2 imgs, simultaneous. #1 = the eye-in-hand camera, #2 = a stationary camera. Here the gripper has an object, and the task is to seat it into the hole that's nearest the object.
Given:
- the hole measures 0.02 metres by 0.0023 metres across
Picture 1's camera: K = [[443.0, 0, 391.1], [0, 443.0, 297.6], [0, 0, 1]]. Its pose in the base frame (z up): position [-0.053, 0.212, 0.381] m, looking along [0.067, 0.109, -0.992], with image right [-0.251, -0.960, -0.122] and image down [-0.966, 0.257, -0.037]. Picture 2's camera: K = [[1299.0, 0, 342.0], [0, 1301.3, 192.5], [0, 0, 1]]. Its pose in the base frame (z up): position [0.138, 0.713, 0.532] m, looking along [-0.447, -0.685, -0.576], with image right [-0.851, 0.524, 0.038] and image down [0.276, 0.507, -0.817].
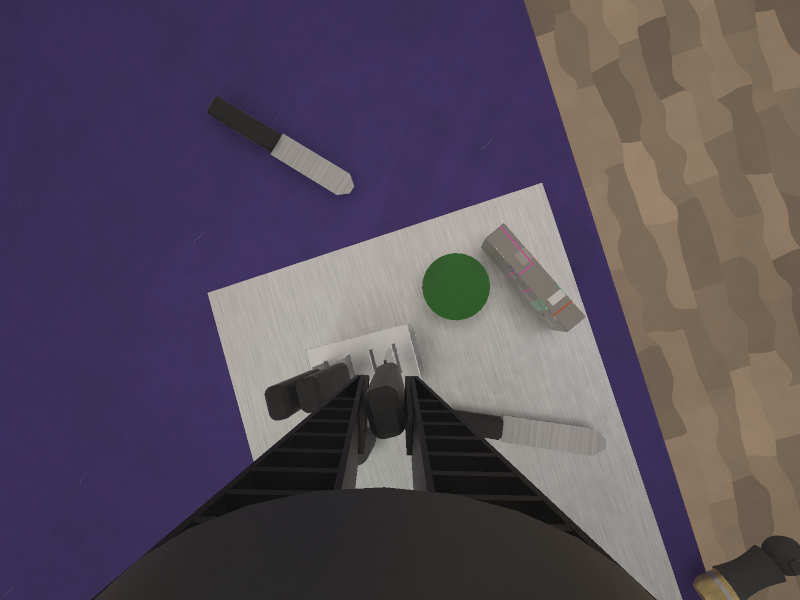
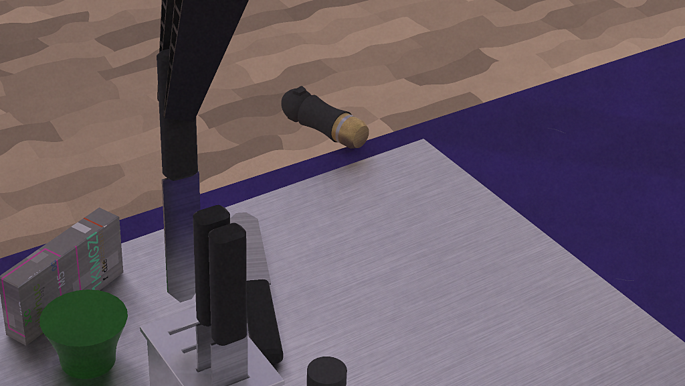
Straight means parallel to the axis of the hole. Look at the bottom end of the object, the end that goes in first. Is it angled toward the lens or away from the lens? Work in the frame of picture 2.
toward
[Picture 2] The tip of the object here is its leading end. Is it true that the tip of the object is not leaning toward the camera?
No
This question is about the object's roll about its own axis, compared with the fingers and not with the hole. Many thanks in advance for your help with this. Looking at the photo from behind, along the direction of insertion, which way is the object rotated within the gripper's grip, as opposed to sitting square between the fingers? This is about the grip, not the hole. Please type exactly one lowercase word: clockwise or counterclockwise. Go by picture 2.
counterclockwise
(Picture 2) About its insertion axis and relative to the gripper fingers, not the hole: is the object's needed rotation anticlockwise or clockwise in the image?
clockwise
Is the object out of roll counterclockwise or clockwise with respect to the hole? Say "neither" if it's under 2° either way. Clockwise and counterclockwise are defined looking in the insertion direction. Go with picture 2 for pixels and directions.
neither
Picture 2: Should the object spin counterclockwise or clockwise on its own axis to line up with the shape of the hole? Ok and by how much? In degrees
0°
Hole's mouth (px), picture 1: (396, 358)
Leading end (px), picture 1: (393, 361)
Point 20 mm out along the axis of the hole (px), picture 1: (393, 362)
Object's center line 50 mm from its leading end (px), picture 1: (391, 373)
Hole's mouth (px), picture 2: (187, 326)
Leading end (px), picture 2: (185, 300)
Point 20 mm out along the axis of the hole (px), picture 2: (185, 296)
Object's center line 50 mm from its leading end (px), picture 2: (182, 214)
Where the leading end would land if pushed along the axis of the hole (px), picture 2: (186, 327)
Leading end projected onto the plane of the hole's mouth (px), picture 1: (396, 358)
